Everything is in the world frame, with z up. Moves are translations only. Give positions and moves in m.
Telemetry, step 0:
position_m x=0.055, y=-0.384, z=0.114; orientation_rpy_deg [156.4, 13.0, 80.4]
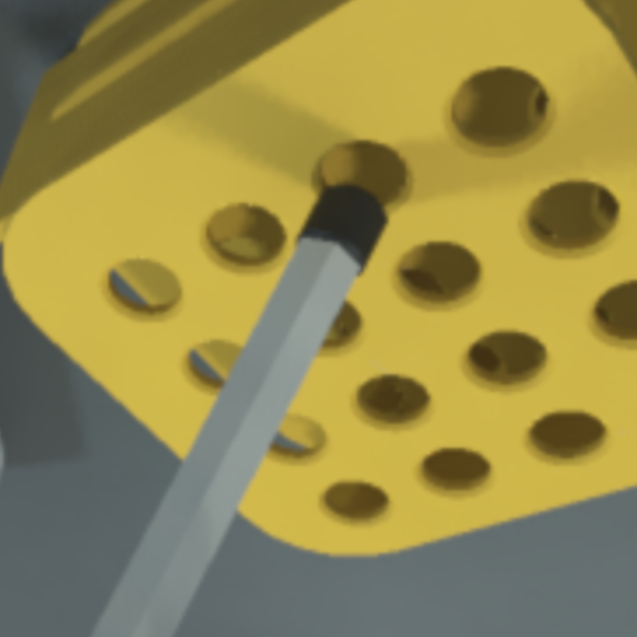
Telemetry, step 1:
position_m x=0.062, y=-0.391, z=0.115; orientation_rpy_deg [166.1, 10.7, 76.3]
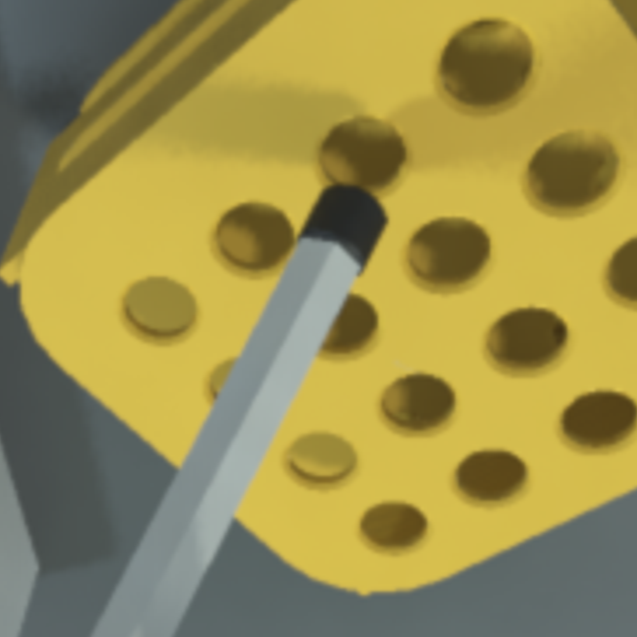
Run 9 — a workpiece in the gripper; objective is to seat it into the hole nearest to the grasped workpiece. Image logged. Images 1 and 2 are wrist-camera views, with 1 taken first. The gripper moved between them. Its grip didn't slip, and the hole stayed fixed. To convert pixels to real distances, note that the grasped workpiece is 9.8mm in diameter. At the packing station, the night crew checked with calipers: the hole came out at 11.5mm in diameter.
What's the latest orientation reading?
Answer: [166.1, 10.7, 76.3]
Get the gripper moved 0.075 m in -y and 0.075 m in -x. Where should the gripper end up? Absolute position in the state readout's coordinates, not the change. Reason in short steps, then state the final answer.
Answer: Now at x=0.062, y=-0.391, z=0.115
Move by x=-0.075, y=-0.075, z=0.000
x: 0.062 - 0.075 = -0.013
y: -0.391 - 0.075 = -0.466
z: 0.115 + 0.000 = 0.115
=> x=-0.013, y=-0.466, z=0.115
